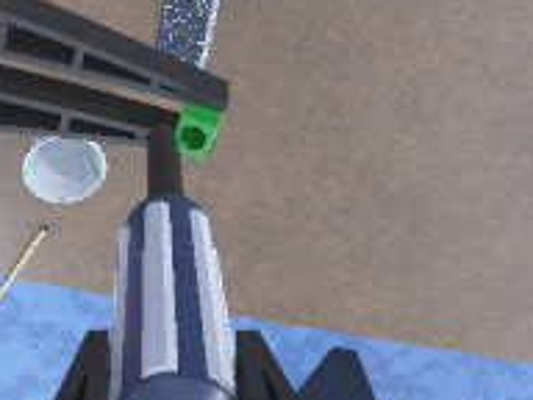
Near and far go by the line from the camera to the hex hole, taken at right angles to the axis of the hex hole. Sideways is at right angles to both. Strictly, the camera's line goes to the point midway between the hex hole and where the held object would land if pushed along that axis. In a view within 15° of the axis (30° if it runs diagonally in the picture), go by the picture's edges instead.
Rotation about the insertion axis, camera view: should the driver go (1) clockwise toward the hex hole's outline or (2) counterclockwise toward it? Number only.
1
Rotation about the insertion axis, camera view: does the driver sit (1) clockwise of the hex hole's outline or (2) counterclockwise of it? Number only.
2
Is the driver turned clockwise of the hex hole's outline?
No.
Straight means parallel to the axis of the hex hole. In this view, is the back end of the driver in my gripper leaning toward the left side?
No
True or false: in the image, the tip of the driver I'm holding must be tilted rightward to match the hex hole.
True
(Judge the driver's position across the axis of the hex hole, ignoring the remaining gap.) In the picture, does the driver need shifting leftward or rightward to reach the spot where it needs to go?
It needs shifting rightward.
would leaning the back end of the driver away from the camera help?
yes
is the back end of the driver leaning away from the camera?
no
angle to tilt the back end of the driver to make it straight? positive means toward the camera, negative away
-19°
